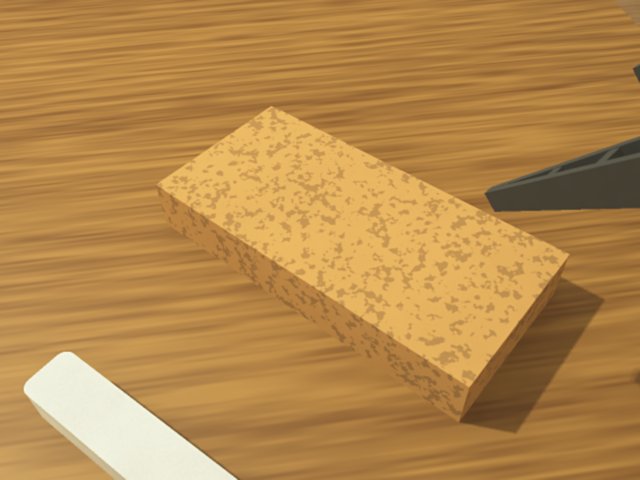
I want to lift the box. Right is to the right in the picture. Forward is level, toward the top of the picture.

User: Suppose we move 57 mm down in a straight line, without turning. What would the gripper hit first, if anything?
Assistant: The box
